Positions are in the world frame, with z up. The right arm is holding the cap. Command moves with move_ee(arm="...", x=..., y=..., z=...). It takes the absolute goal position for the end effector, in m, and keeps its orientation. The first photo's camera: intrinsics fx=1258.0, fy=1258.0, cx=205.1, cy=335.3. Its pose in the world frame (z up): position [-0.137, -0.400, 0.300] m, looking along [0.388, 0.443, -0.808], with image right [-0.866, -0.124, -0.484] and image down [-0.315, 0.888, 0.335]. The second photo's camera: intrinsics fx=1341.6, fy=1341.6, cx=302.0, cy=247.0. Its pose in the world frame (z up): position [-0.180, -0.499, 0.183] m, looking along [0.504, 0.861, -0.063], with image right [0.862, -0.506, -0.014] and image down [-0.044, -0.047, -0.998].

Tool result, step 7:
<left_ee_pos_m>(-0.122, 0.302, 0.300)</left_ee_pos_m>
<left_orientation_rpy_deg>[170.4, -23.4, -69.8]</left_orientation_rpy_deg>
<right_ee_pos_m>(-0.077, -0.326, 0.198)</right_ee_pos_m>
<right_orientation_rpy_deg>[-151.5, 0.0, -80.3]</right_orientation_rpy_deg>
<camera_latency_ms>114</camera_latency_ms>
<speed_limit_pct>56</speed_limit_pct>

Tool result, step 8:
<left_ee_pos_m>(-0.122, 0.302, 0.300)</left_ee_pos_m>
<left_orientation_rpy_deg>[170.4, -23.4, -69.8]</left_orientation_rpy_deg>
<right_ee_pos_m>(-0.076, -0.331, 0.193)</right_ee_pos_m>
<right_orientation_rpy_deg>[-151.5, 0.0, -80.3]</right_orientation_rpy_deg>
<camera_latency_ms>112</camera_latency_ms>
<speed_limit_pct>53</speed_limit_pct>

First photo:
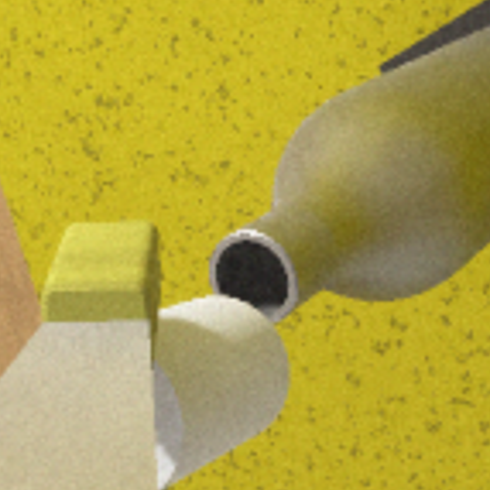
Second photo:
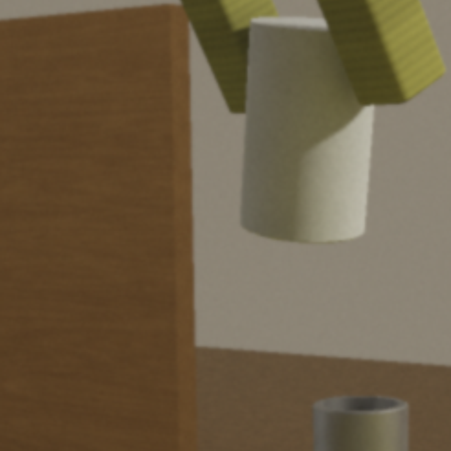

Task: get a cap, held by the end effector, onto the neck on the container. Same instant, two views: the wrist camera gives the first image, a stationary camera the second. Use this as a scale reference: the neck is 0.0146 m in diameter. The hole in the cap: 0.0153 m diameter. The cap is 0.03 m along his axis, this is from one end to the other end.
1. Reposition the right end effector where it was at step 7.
move_ee(arm="right", x=-0.077, y=-0.326, z=0.198)
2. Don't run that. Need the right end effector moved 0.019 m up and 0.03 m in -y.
move_ee(arm="right", x=-0.076, y=-0.361, z=0.212)
